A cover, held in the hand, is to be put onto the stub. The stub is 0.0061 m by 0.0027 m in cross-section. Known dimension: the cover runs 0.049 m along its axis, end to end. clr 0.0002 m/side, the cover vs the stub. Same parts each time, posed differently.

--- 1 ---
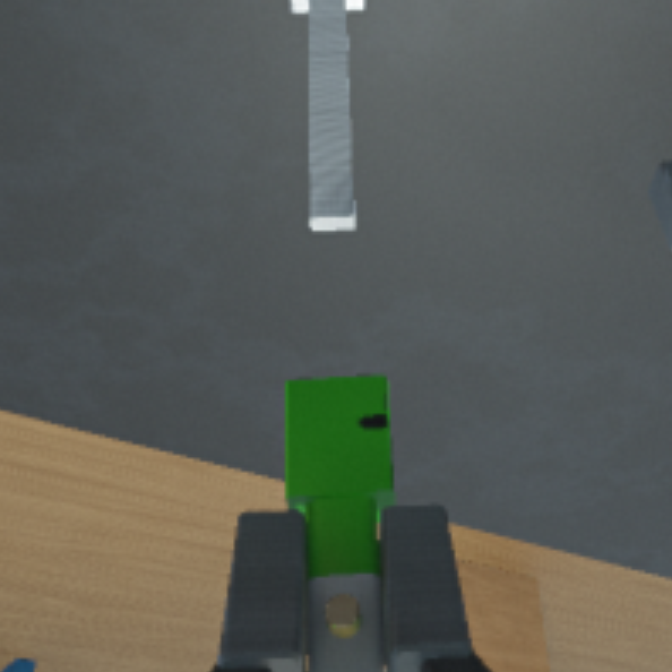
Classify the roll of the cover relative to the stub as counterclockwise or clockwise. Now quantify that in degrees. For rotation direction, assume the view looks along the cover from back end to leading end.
Clockwise, 1 deg

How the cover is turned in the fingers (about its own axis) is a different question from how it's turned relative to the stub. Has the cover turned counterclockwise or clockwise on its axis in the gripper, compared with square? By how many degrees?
Counterclockwise, 3 deg

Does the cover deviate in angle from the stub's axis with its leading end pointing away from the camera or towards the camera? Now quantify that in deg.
Towards, 2 deg

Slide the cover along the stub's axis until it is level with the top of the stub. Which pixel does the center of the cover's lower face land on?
(334, 238)

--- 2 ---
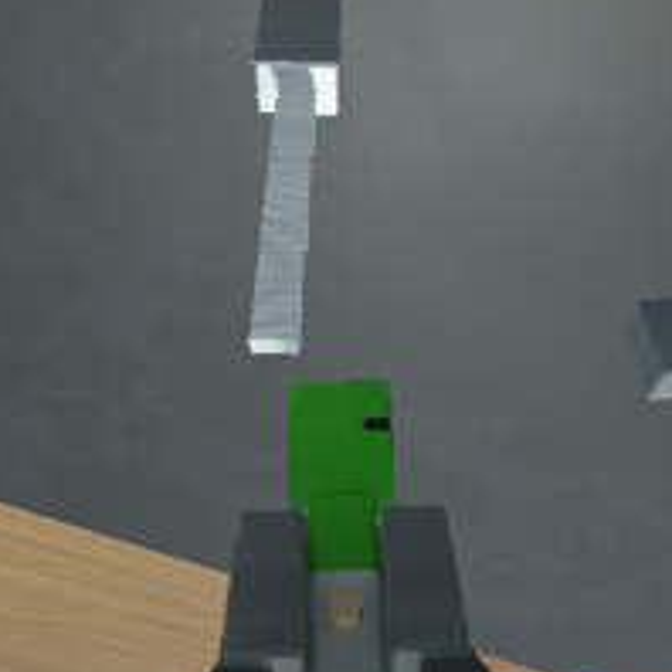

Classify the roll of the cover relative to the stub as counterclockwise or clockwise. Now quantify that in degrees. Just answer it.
0 deg

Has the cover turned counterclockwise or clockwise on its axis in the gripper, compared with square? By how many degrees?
0 deg

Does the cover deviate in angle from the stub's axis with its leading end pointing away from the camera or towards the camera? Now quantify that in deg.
Towards, 2 deg

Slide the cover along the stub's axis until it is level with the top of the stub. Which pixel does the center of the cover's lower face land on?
(341, 380)

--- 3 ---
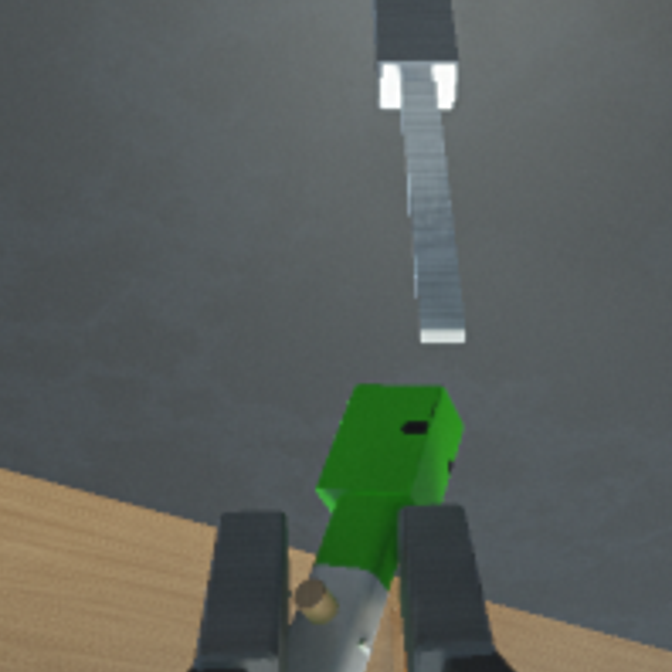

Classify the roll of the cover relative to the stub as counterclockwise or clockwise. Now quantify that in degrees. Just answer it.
Counterclockwise, 23 deg

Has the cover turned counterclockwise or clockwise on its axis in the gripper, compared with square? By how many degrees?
Counterclockwise, 23 deg

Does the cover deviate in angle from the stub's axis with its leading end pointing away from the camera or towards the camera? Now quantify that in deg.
Away, 2 deg

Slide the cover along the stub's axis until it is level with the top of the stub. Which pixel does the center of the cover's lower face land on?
(405, 338)

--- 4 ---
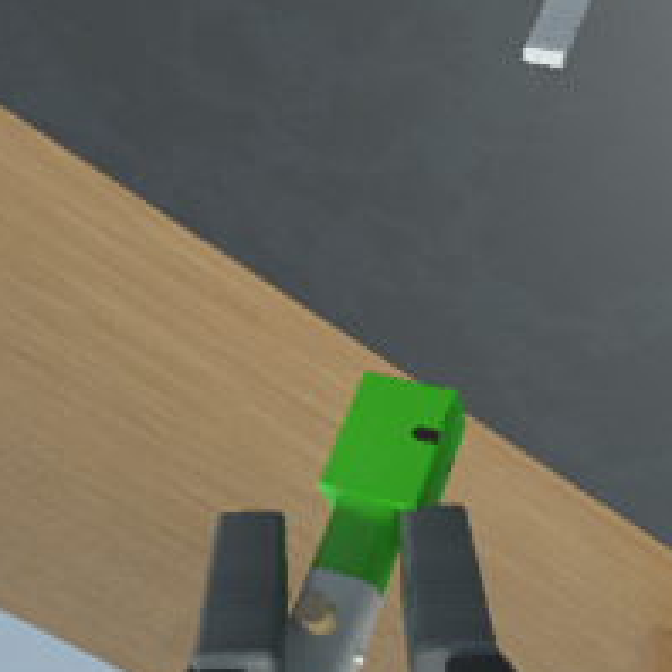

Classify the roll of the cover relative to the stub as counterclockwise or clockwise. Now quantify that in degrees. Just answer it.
Counterclockwise, 3 deg

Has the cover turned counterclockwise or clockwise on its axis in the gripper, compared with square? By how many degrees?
Counterclockwise, 13 deg

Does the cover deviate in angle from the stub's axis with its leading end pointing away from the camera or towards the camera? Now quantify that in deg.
Towards, 6 deg

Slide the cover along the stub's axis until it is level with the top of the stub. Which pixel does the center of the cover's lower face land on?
(544, 93)

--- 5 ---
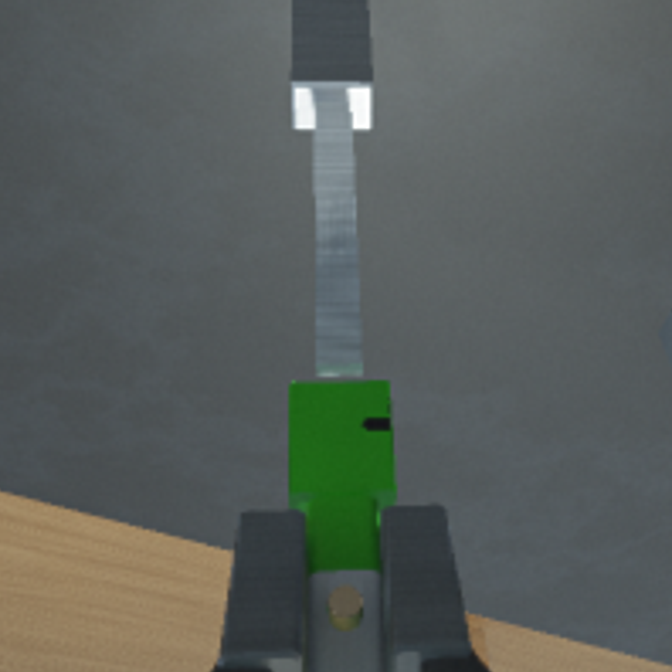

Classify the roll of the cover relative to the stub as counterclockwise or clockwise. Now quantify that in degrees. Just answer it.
0 deg

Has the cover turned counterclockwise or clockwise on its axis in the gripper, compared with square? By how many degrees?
0 deg

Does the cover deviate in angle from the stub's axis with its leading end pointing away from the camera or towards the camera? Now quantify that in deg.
0 deg

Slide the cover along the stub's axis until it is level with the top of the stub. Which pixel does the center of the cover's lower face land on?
(339, 370)

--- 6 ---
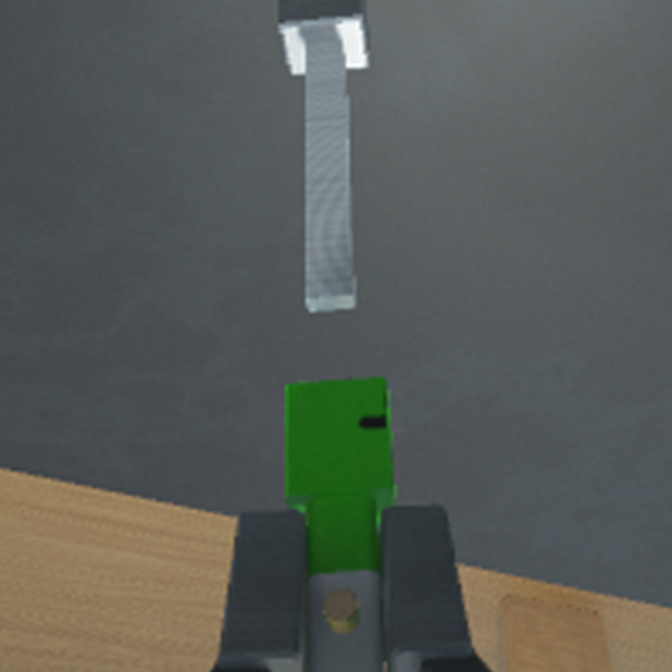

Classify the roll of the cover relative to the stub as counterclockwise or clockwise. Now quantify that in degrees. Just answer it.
Clockwise, 3 deg

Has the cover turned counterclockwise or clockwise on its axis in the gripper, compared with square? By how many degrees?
Counterclockwise, 5 deg

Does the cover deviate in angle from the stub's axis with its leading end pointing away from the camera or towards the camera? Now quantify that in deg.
Towards, 1 deg

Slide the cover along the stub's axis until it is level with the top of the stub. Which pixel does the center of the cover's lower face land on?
(337, 339)

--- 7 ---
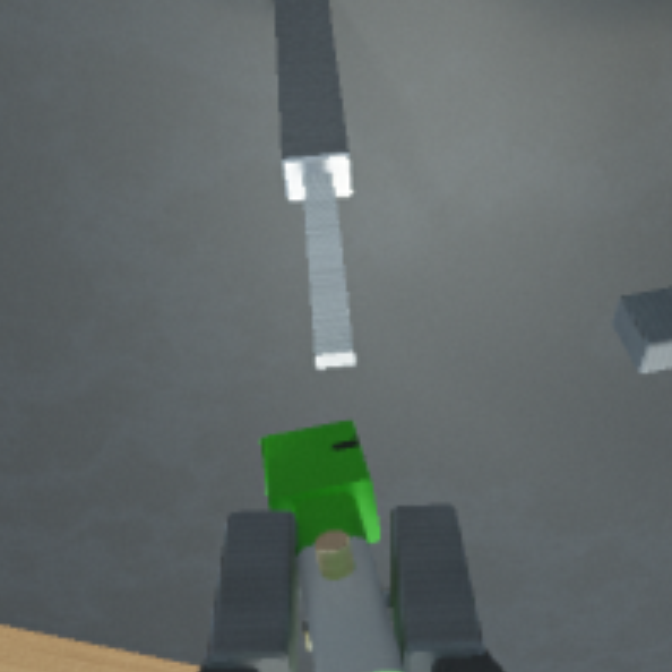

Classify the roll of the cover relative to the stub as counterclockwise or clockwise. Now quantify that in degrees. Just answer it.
Counterclockwise, 1 deg

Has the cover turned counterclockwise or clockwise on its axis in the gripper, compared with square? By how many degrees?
Counterclockwise, 7 deg

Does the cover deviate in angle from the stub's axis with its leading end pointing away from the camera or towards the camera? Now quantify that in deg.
Away, 18 deg

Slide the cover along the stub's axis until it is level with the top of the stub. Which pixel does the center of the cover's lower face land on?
(304, 338)
